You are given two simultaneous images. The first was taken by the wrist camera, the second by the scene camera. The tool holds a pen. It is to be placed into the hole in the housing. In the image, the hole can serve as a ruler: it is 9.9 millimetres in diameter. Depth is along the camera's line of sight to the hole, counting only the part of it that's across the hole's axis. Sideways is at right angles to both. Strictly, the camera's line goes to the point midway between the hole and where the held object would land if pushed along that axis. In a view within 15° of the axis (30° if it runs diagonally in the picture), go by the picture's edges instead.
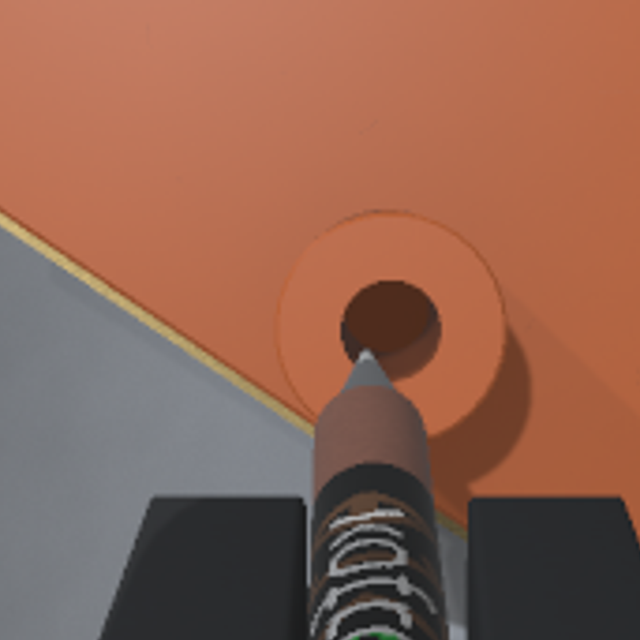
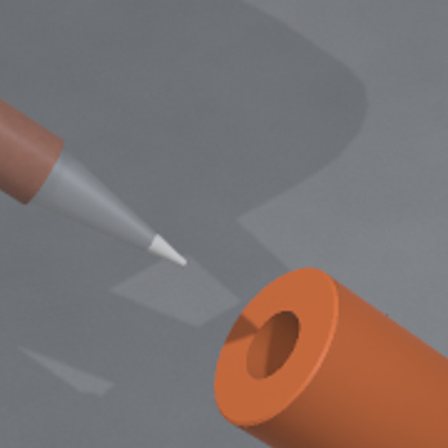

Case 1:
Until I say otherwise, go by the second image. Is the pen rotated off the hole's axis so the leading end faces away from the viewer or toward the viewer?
toward
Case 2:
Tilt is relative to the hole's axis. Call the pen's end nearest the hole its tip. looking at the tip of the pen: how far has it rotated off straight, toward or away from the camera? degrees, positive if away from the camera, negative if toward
-15°
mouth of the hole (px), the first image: (391, 330)
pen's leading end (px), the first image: (366, 355)
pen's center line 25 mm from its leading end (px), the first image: (371, 460)
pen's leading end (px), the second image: (184, 263)
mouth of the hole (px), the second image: (272, 344)
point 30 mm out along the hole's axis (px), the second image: (91, 227)
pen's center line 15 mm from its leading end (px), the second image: (81, 197)
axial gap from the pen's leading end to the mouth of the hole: 16.4 mm
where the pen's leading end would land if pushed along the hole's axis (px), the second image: (279, 326)
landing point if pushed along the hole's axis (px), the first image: (366, 341)
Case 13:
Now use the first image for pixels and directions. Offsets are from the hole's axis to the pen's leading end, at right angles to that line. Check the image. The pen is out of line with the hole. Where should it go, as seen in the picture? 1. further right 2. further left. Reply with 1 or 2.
1
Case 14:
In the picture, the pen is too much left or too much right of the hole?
Too much left
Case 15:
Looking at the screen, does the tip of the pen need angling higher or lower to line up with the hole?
Lower
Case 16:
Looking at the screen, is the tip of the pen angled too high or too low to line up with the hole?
Too high
